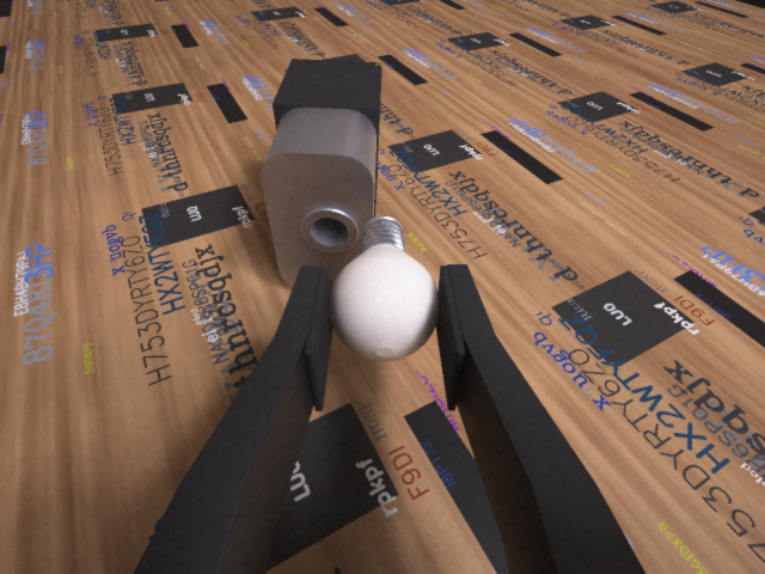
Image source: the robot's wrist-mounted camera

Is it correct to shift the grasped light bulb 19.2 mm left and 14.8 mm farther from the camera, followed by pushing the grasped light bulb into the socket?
Yes. It's already straight, so go ahead.

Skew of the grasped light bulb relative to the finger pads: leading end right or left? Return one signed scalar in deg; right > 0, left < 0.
0
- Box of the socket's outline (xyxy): [310, 217, 348, 246]
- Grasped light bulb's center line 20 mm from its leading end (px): [383, 274]
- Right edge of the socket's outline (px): [348, 234]
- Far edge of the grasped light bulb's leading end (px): [380, 245]
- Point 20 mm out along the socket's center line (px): [323, 270]
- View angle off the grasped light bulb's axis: 41°
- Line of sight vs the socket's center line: 42°
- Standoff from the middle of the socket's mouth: 12.7 mm
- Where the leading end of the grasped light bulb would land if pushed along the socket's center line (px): [384, 207]
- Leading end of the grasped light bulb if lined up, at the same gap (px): [325, 255]
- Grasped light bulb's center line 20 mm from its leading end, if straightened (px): [381, 274]
